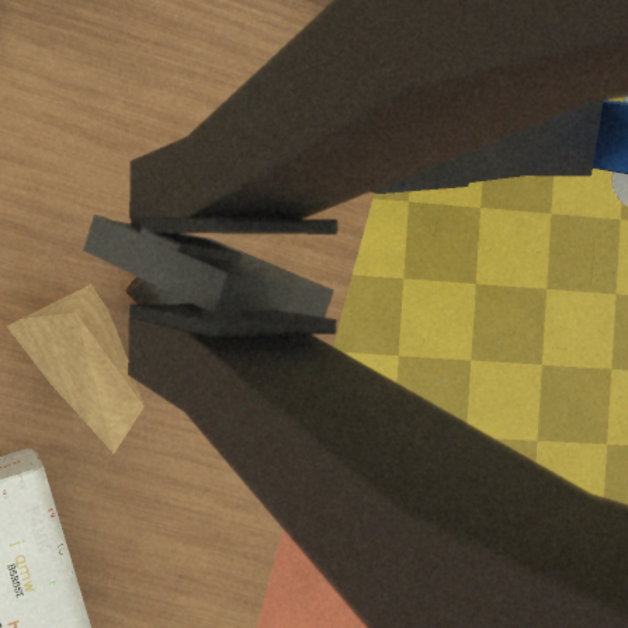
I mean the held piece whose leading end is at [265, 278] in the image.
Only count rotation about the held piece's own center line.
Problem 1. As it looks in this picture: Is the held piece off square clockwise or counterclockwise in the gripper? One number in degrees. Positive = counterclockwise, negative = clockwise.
-17

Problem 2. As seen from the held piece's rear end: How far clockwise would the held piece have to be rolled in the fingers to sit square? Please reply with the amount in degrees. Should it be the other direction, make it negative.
-17

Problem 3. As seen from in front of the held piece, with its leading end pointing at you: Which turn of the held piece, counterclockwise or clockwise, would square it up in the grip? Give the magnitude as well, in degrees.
clockwise, 17 deg

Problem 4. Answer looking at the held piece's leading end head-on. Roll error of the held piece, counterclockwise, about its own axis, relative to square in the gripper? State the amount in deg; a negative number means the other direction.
17

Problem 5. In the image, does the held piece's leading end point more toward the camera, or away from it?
away
